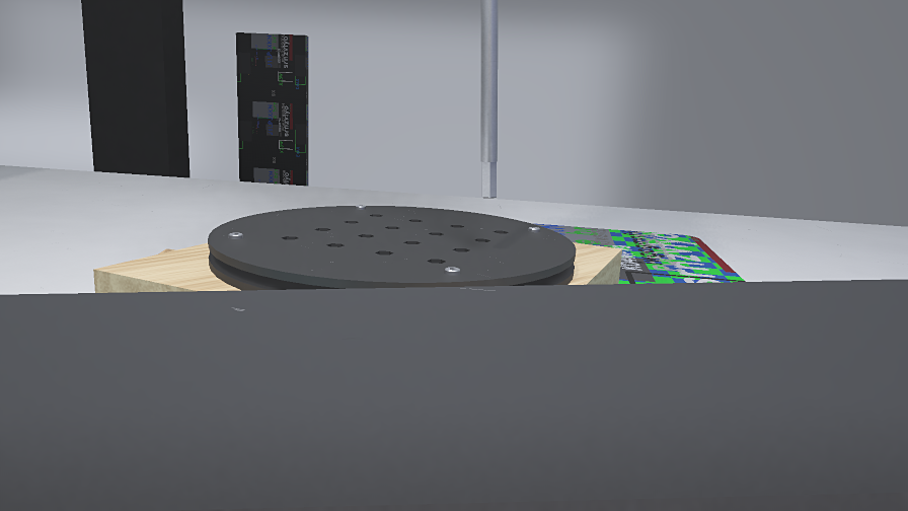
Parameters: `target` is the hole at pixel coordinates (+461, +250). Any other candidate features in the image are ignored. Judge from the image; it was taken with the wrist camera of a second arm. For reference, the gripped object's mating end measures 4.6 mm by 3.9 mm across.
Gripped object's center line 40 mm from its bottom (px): (489, 48)
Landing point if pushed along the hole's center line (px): (485, 255)
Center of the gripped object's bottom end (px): (489, 197)
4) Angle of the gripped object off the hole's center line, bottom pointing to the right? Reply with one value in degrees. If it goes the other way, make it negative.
3
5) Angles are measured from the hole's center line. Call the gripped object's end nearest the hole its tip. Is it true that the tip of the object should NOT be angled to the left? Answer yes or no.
no
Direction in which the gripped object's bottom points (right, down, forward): [0.01, 0.98, 0.22]
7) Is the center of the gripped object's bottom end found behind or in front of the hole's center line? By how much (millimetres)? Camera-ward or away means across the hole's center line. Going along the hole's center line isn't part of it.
In front, 4.6 mm
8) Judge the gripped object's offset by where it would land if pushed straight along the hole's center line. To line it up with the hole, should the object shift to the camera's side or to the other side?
the other side
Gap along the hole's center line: 16.7 mm
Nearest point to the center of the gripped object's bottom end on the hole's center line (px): (464, 193)
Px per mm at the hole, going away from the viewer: 0.7
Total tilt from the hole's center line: 3 deg
